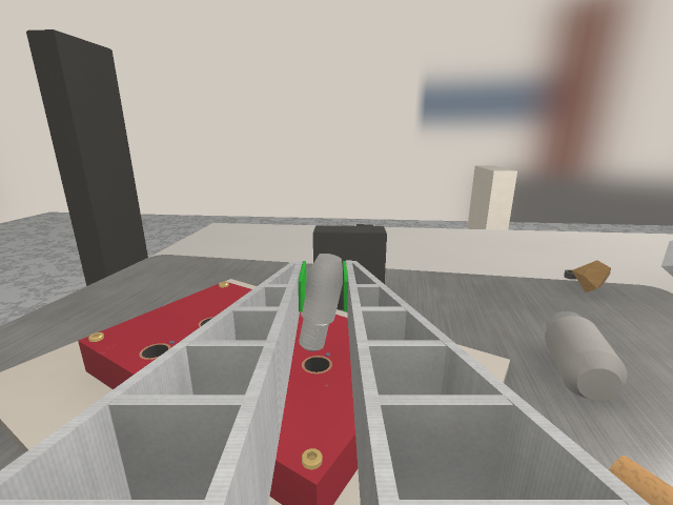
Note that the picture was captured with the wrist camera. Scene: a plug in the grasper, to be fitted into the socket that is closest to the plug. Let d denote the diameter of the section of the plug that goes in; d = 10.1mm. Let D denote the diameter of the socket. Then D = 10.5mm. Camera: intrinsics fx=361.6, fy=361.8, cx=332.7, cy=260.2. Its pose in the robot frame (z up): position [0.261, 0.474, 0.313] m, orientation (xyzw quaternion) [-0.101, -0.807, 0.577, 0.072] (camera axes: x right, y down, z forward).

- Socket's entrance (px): (317, 364)
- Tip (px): (310, 346)
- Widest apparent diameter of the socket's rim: 26 px
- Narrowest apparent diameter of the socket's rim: 15 px
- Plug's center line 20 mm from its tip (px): (320, 301)
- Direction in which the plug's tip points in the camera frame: [-0.21, 0.93, 0.31]
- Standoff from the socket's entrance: 8.4 mm
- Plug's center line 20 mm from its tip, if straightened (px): (309, 300)
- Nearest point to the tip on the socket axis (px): (316, 346)

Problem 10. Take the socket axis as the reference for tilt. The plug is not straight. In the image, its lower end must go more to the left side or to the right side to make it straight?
right

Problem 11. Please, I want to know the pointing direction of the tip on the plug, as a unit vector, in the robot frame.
[0.20, -0.05, -0.98]

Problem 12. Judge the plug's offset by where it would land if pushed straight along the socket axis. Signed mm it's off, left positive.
2.3 mm

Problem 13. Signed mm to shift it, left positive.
-2.3 mm

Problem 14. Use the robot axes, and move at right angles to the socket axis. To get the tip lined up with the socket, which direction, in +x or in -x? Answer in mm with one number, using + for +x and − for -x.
-2.3

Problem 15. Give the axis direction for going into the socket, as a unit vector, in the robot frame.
[0.00, 0.00, -1.00]
